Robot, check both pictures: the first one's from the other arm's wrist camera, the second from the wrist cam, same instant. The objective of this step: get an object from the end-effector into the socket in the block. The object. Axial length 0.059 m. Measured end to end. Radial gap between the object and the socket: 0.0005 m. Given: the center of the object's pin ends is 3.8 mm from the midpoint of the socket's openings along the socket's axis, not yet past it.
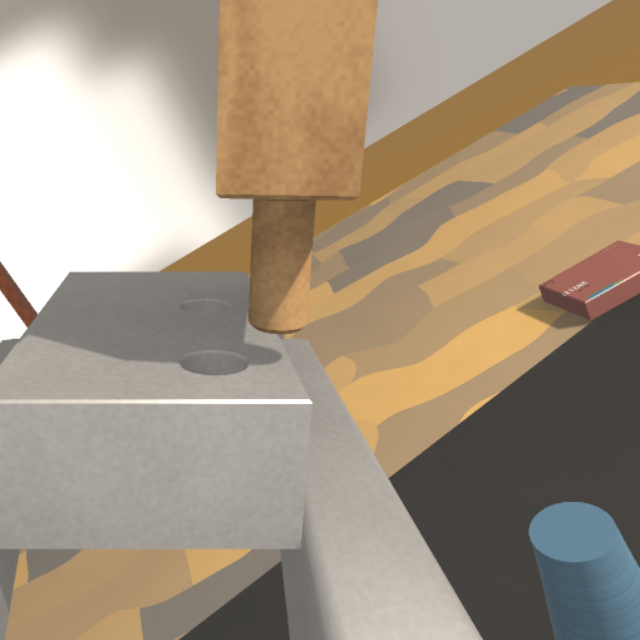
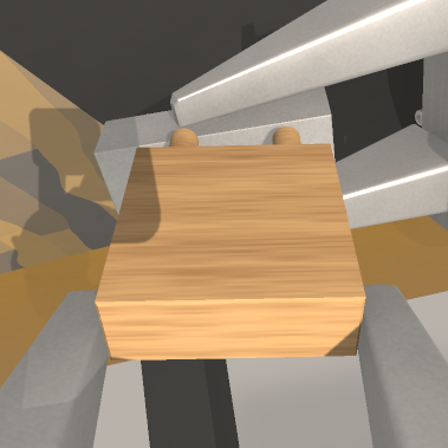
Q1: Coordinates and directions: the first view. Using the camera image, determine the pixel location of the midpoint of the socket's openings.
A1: (208, 330)
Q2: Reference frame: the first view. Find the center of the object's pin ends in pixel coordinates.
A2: (276, 299)
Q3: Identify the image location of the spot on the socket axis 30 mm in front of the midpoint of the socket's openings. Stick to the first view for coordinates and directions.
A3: (213, 68)
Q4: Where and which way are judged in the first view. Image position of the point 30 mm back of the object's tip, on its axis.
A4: (291, 30)
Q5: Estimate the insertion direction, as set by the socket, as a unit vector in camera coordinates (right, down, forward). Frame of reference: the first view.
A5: [0.00, 0.95, 0.32]
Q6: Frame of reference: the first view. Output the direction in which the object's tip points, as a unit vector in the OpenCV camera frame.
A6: [0.00, 0.95, 0.32]
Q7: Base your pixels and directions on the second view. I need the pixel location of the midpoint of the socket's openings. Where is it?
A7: (244, 163)
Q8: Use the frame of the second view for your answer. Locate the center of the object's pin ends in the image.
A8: (235, 138)
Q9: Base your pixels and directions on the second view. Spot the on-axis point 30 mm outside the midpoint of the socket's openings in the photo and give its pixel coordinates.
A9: (244, 241)
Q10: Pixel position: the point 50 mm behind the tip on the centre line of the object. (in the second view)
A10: (232, 291)
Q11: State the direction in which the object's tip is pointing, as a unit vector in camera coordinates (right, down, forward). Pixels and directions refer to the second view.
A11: [-0.01, -0.68, 0.73]
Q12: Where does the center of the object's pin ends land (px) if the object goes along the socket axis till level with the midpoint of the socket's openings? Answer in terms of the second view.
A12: (235, 130)
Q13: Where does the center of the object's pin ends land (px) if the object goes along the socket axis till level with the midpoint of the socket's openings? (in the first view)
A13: (275, 328)
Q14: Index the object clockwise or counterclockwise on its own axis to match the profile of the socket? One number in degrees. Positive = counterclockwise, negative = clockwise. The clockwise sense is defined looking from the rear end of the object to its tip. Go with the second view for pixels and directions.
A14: +9
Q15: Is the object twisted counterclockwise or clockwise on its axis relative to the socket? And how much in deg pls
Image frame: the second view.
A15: Clockwise, 9°
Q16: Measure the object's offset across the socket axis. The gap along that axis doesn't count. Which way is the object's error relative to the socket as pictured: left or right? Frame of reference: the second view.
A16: Left
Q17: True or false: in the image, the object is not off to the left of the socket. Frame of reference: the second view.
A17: False
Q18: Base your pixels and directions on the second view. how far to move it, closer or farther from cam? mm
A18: farther, 8.2 mm
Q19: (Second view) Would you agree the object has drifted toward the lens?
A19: Yes
